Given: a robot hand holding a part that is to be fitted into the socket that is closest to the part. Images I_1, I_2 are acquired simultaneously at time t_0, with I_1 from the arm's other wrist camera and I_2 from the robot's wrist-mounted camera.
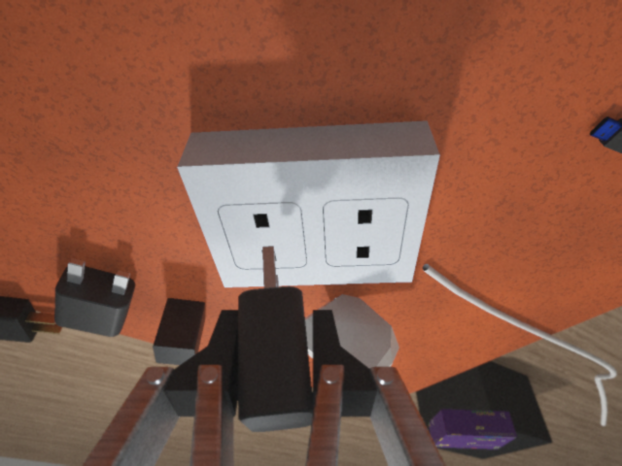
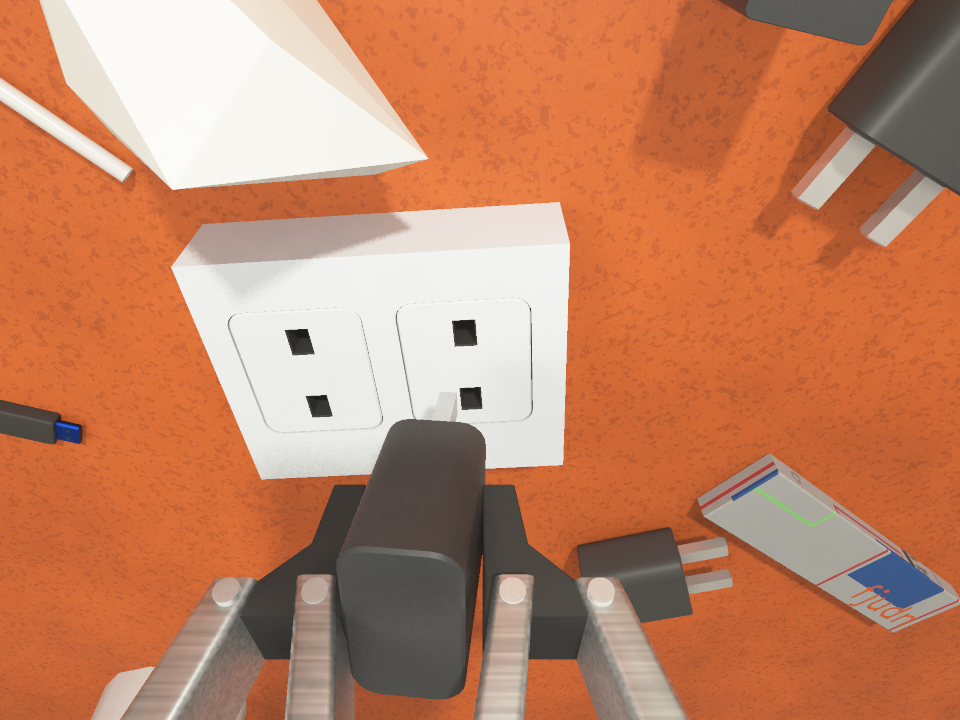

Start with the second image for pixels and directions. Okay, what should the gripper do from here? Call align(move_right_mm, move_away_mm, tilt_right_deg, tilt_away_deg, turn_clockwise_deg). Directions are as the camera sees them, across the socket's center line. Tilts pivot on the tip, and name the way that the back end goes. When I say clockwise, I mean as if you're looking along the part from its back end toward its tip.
align(4.1, -7.4, 7, 10, -4)
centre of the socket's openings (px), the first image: (265, 239)
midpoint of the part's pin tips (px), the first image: (271, 264)
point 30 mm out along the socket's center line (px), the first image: (258, 299)
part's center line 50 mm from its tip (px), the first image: (278, 408)
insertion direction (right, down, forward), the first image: [0.01, -0.73, 0.68]
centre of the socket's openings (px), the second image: (468, 367)
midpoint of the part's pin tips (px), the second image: (449, 440)
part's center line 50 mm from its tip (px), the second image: (408, 610)
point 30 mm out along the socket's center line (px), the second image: (467, 452)
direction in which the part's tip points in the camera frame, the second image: [0.10, -0.48, 0.87]
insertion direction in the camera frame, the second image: [-0.01, -0.63, 0.78]
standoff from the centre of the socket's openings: 19.3 mm
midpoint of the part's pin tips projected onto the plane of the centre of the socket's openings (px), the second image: (451, 388)
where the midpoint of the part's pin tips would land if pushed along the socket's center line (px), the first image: (274, 227)
